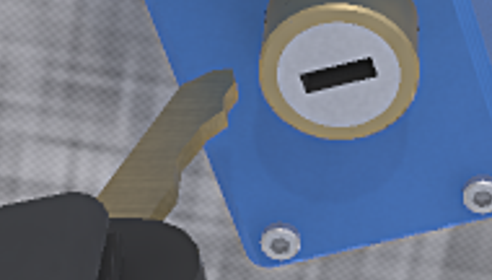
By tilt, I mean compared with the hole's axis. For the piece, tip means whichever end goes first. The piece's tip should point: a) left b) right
a
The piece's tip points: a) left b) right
b
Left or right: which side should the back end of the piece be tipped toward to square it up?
Right
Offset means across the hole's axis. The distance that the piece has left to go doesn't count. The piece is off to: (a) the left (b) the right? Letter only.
a
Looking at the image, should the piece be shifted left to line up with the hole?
No
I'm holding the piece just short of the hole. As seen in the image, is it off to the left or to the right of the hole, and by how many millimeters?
To the left, 12.4 mm
